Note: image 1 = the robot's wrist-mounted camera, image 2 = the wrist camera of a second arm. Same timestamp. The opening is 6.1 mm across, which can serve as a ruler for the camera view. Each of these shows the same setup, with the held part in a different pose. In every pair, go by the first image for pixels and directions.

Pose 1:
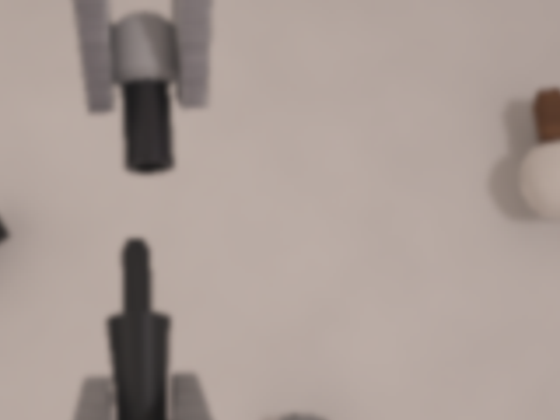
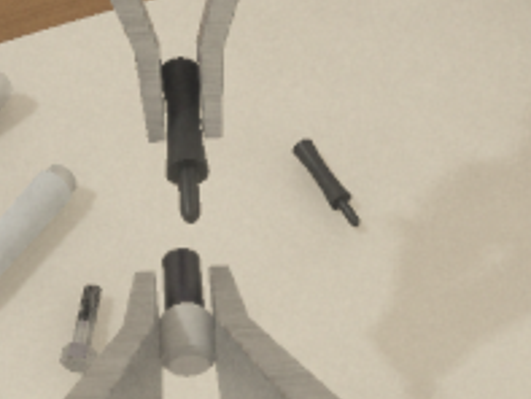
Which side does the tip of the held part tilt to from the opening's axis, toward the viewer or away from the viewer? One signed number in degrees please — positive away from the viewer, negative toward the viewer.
7
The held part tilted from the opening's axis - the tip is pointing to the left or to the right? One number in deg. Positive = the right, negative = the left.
0
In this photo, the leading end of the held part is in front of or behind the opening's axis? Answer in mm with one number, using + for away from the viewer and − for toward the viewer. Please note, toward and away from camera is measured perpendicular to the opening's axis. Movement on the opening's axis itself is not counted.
1
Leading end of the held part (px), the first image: (135, 240)
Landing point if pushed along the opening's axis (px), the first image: (132, 169)
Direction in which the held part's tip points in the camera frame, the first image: [-0.04, -0.97, 0.24]

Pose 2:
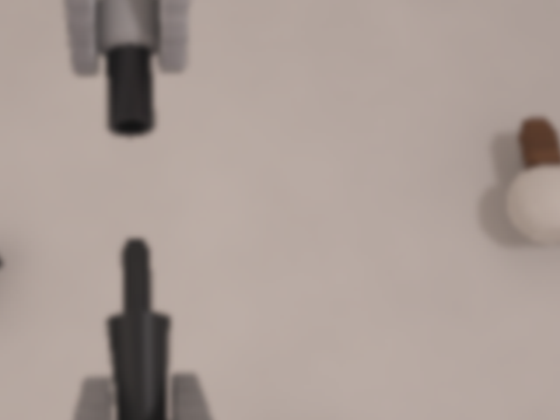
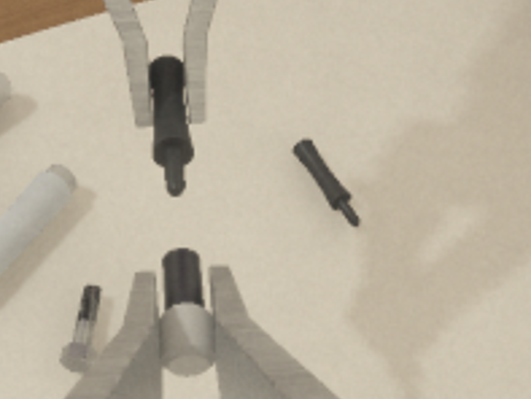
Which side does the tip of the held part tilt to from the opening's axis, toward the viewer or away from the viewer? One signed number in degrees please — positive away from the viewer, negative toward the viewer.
0
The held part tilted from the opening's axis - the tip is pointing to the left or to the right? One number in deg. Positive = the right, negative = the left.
0
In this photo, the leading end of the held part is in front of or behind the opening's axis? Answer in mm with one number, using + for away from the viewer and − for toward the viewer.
0
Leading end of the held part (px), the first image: (135, 240)
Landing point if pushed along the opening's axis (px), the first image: (131, 127)
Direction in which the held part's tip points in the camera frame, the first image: [-0.04, -0.97, 0.24]

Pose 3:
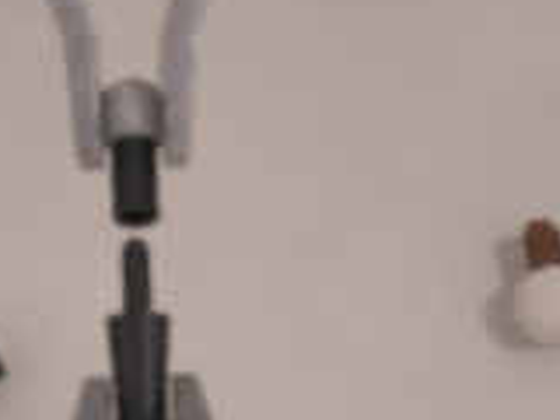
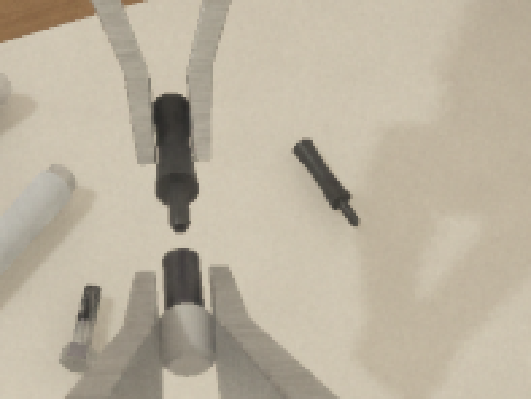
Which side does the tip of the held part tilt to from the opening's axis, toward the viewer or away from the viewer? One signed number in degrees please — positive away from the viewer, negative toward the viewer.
-7
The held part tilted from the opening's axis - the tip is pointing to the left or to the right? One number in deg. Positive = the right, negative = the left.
0
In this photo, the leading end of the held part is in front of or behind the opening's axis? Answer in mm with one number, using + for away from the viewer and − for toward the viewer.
-3
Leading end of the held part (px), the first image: (135, 241)
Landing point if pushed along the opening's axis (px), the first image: (133, 208)
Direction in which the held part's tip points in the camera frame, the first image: [-0.04, -0.96, 0.26]

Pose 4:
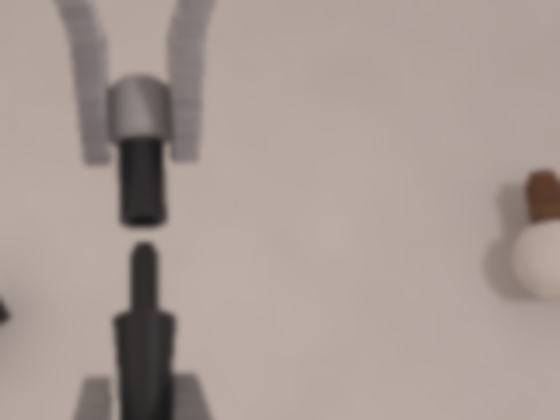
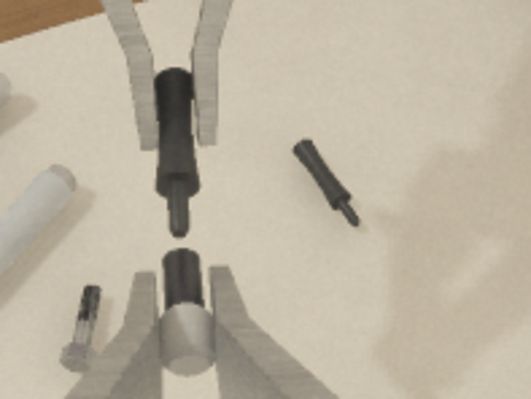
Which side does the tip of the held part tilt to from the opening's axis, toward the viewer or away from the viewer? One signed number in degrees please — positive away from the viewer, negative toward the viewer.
6
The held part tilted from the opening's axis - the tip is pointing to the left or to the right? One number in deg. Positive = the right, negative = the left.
2
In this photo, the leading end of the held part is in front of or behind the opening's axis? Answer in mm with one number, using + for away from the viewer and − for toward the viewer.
-3
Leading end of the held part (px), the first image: (144, 244)
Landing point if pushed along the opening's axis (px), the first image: (143, 216)
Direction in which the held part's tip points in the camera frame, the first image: [0.00, -0.94, 0.33]

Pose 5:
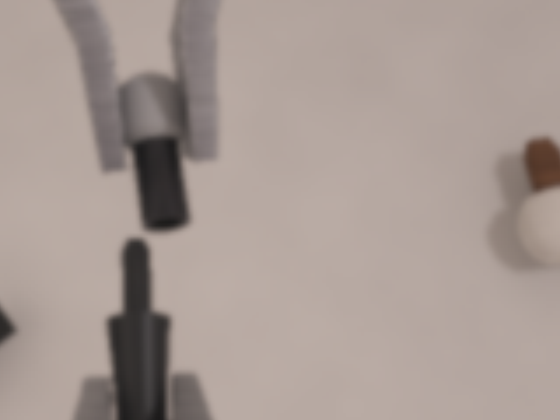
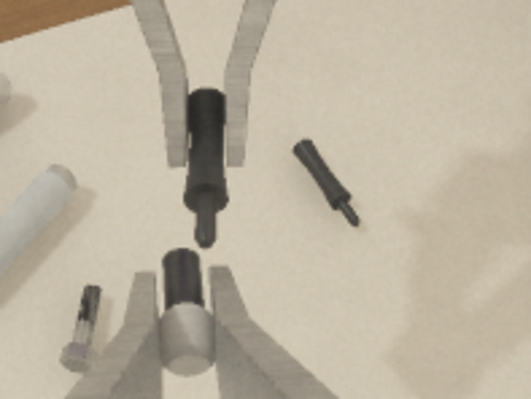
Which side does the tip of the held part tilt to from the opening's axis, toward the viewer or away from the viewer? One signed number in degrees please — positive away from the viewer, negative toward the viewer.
1
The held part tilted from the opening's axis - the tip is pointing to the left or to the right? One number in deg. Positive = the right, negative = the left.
5
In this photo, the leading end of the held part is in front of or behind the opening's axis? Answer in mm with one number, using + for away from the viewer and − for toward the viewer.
-2
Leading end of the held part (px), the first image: (135, 240)
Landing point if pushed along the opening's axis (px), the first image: (133, 225)
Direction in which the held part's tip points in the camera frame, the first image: [-0.04, -0.97, 0.24]
